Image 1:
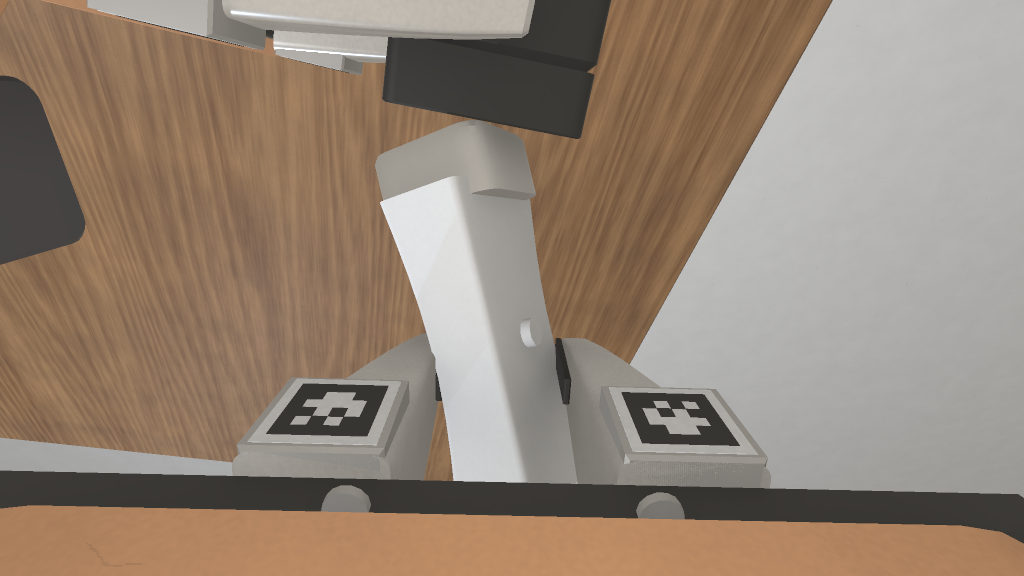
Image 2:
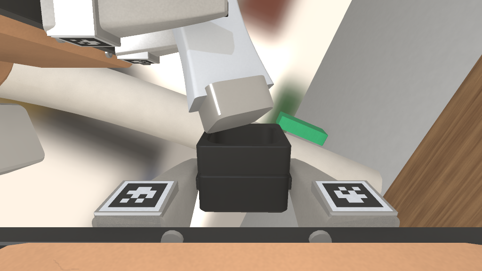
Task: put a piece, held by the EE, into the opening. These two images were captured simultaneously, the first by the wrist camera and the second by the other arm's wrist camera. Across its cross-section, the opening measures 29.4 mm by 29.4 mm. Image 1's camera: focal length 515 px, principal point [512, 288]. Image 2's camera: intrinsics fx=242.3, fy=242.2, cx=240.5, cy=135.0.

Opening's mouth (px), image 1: [485, 119]
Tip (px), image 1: [450, 147]
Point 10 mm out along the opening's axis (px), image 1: [478, 166]
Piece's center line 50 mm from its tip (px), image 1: [504, 374]
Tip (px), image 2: [238, 121]
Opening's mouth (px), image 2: [243, 133]
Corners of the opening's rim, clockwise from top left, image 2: [215, 125], [272, 125], [280, 143], [206, 143]
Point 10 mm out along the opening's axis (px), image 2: [243, 111]
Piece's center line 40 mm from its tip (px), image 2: [211, 37]
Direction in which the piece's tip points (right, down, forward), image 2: [0.30, 0.94, -0.13]
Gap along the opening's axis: 7.0 mm
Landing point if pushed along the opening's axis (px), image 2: [238, 137]
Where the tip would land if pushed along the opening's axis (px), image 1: [455, 113]
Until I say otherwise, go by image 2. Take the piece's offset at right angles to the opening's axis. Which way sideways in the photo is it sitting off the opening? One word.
left
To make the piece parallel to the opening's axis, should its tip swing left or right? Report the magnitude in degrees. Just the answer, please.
Left, 18 deg
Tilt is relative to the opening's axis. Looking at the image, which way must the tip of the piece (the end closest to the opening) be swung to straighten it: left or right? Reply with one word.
left
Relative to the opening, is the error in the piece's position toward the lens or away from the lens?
Toward the lens
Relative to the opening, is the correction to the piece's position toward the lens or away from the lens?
Away from the lens
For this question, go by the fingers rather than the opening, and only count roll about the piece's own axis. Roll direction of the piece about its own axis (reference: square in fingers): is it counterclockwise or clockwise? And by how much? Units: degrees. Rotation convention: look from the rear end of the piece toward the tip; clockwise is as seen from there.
Counterclockwise, 27 deg
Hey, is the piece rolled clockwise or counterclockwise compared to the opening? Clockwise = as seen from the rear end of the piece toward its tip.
Counterclockwise
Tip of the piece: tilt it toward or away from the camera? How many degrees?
Away, 25°
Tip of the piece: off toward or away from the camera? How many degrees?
Toward, 25°
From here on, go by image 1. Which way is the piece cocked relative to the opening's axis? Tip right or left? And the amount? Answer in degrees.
Left, 22 deg
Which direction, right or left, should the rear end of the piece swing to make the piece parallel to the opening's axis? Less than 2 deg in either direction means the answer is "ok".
Left
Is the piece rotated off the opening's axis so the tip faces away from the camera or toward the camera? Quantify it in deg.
Away, 21 deg
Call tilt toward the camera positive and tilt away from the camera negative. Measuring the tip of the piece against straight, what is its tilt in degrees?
-21°
